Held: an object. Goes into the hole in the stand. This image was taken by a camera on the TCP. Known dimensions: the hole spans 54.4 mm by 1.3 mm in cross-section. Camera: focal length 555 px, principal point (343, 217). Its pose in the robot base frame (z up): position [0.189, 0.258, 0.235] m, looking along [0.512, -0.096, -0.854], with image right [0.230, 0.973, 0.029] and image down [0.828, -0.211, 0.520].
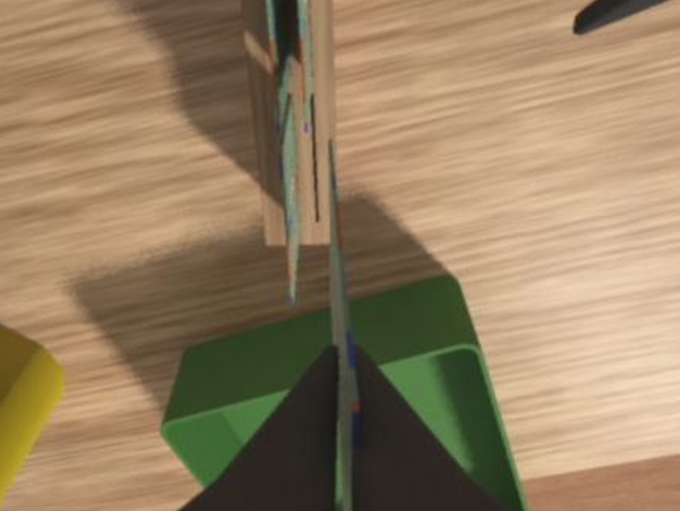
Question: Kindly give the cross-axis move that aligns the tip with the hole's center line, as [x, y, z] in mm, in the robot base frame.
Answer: [7.0, -7.7, 0.0]

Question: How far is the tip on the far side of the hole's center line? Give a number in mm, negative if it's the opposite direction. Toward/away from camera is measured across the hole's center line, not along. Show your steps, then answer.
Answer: Tip at (331, 225), hole at (314, 162)
Gap along the axis ≈ 59.9 mm
Pushed straight in, it lands at (329, 141)
Its miss has a component of 21.0 px closer to the camera
Scale that way ≈ 2.4 px/mm
Offset = 21.0 / 2.4 = 8.8 mm
Answer: -8.8

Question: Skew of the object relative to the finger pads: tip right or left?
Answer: Left

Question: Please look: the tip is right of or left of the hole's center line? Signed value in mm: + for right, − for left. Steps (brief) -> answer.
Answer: Tip at (331, 225), hole at (314, 162)
Gap along the axis ≈ 59.9 mm
Pushed straight in, it lands at (329, 141)
Its miss has a component of 14.8 px right
Scale that way ≈ 2.62 px/mm
Offset = 14.8 / 2.62 = 5.6 mm
Answer: 5.6

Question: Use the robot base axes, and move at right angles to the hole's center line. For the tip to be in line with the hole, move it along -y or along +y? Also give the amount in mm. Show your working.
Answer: Move right ≈ -5.6 mm, along [0.26, 0.97, 0.00]
Move farther from the camera ≈ 8.8 mm, along [0.97, -0.26, 0.00]
y: -5.6 × 0.97 + 8.8 × -0.26 = -7.7 mm
Answer: 7.7 mm -y

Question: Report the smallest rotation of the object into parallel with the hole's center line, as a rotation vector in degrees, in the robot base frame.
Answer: [2, -1, 0]

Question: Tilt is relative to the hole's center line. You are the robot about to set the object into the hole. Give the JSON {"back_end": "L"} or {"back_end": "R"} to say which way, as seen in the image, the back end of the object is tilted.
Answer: {"back_end": "R"}

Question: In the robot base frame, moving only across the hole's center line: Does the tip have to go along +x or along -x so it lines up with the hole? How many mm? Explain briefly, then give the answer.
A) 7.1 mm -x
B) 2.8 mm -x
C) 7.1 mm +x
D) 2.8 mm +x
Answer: Move right ≈ -5.6 mm, along [0.26, 0.97, 0.00]
Move farther from the camera ≈ 8.8 mm, along [0.97, -0.26, 0.00]
x: -5.6 × 0.26 + 8.8 × 0.97 = 7.1 mm
Answer: C
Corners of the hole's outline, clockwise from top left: (309, 96), (313, 96), (318, 220), (315, 220)
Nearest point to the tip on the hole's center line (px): (311, 250)
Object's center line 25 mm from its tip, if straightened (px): (331, 279)
